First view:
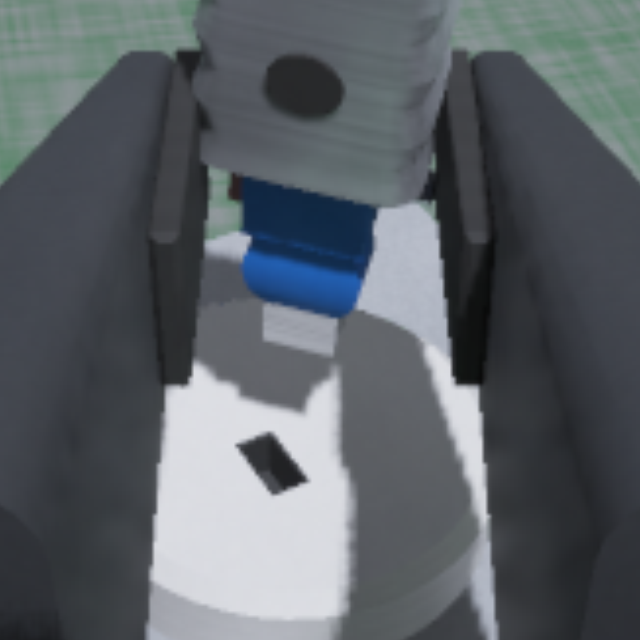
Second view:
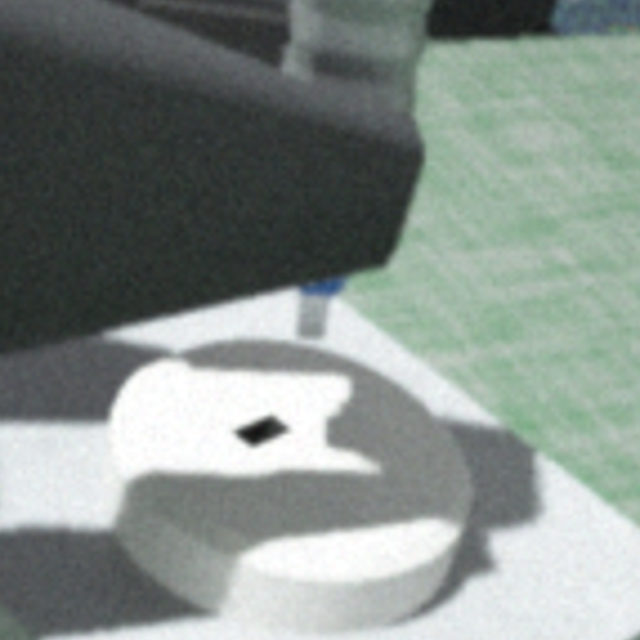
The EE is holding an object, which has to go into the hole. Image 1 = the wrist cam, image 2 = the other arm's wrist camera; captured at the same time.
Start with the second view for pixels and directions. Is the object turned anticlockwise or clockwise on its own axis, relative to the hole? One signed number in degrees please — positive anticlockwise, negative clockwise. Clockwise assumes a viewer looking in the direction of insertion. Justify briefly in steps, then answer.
Across its lower end, its midline runs from (295, 321) to (324, 324)
Matched to the hole, that would run from (299, 315) to (320, 330)
So it's rolled about 44° anticlockwise
Answer: 44
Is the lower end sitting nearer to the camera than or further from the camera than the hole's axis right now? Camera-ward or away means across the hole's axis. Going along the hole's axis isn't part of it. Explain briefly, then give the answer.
The second view: lower end at (310, 322), hole at (262, 430)
The first view: lower end at (302, 336), hole at (272, 462)
Let g be the gap along the axis, d the offset away from the second view's camera, and s the offset to the right in the second view
s ≈ 1.9 mm
In the second view it looks 11.9 mm out along the axis: 0.8 g + 0.6 d = 11.9
In the first view it looks 1.9 mm across the axis (right is positive): -0.93 d + 0.36 s = 1.9
Solving: g = 15.9 mm, d = -1.3 mm
Answer: nearer
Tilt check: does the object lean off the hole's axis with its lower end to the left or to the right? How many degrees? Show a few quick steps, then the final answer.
Lower end at (310, 322)
30 mm back along its center line: (349, 64)
If it were straight, that would be at (378, 65)
The difference has a component of 28.9 px to the left
At about 10.66 px/mm, that's 28.9 / 10.66 = 2.7 mm
Its tail end leans asin(2.7 / 30) = 5° that way, so its lower end points to the right
Answer: right, 5°
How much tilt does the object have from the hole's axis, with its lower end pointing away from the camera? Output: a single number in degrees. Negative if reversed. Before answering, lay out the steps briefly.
Lower end at (310, 322)
30 mm back along its center line: (349, 64)
If it were straight, that would be at (378, 65)
The difference has a component of 5.4 px nearer to the camera
At about 4.6 px/mm, that's 5.4 / 4.6 = 1.2 mm
Its tail end leans asin(1.2 / 30) = 2° that way, so its lower end points further from the camera
Answer: 2
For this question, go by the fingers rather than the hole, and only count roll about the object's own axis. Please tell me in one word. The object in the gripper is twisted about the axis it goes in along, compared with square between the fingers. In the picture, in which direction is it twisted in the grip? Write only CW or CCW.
CW
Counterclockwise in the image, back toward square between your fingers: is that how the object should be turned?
Yes
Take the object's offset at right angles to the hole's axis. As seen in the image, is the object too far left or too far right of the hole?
Too far right
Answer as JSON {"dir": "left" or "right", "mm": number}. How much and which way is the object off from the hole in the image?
{"dir": "right", "mm": 1.9}
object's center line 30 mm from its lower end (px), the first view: (324, 74)
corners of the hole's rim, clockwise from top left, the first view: (238, 445), (270, 433), (306, 480), (273, 493)
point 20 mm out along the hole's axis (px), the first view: (281, 310)
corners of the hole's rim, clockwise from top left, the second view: (230, 431), (272, 413), (293, 430), (251, 448)
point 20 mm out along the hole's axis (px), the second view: (303, 277)
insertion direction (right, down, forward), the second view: [-0.13, 0.78, 0.61]
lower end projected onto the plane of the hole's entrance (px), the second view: (276, 442)
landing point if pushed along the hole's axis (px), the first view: (293, 453)
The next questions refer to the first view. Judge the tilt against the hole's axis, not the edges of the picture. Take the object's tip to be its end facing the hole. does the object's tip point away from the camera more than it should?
yes
